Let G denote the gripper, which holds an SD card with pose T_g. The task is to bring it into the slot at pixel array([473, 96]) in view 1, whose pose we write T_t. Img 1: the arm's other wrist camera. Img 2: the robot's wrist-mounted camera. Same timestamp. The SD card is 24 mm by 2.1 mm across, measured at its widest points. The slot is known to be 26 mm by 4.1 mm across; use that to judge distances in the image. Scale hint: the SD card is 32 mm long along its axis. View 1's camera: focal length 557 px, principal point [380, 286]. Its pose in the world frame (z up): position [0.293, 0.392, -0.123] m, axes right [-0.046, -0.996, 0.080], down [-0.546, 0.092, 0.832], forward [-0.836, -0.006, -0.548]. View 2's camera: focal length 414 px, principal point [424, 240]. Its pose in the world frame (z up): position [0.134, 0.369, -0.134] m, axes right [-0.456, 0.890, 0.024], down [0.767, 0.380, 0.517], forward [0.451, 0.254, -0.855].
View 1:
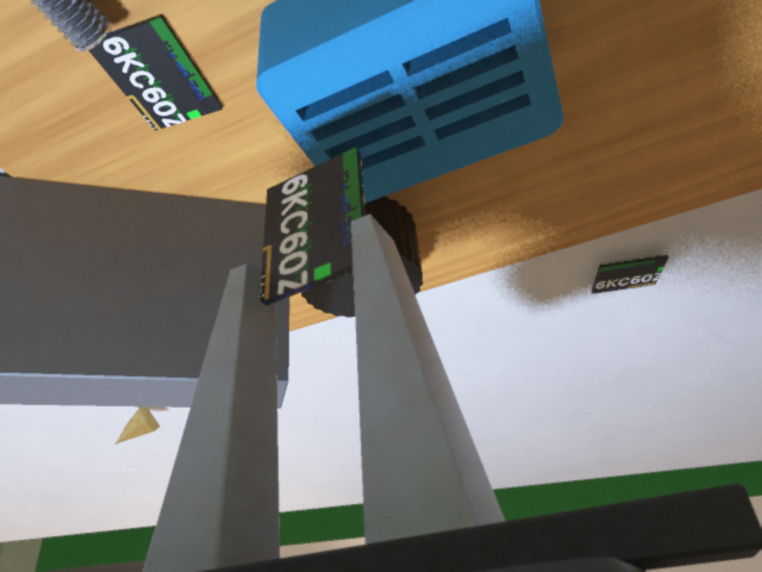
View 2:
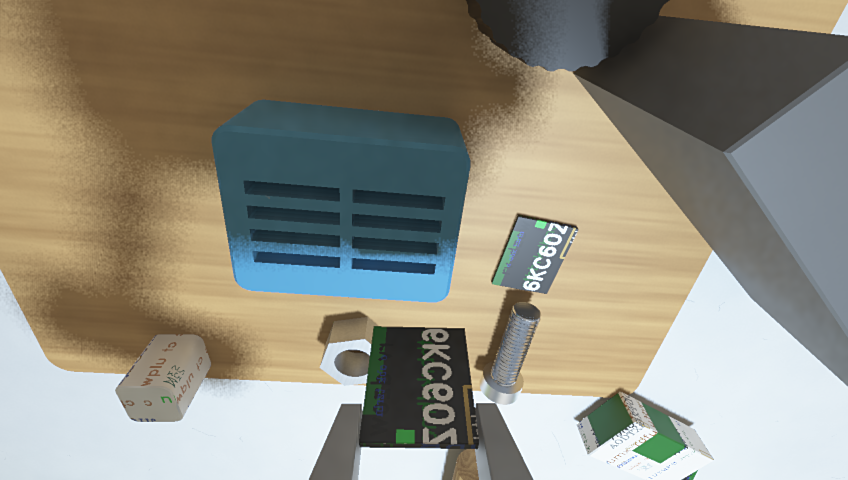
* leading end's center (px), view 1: [312, 171]
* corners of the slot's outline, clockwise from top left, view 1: [423, 109], [522, 69], [525, 82], [428, 121]
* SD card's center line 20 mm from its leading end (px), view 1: [312, 237]
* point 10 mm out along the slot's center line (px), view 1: [480, 122]
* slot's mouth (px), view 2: [293, 215]
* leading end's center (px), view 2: [419, 329]
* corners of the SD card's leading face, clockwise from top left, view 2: [373, 325], [464, 327], [463, 333], [373, 331]
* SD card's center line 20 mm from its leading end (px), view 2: [419, 394]
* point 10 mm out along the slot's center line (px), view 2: [284, 233]
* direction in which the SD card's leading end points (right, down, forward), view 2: [-0.01, -0.55, 0.84]
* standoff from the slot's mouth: 0.0244 m
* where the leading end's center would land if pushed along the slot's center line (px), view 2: [418, 275]
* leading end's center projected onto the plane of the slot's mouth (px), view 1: [311, 101]

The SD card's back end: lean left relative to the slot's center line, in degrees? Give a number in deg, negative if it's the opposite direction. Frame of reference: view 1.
0

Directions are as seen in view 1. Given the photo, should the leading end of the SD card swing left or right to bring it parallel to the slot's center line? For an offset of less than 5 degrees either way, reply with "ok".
ok

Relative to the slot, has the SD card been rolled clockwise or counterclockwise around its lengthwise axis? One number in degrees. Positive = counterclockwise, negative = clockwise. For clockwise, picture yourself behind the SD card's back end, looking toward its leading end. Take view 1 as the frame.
4

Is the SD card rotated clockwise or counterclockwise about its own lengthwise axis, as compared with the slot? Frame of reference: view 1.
counterclockwise

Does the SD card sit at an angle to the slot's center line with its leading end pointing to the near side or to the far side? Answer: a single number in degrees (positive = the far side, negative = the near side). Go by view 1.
2

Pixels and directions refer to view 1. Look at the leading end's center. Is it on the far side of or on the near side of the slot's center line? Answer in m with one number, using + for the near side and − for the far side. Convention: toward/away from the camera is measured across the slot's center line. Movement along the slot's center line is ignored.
0.0067

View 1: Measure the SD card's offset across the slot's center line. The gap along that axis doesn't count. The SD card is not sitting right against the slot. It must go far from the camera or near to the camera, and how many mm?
Far from the camera, by 6.7 mm.

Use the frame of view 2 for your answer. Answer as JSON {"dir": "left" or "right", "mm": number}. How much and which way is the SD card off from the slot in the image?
{"dir": "right", "mm": 39.7}

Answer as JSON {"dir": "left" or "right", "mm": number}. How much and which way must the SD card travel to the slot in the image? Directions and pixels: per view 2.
{"dir": "left", "mm": 39.7}
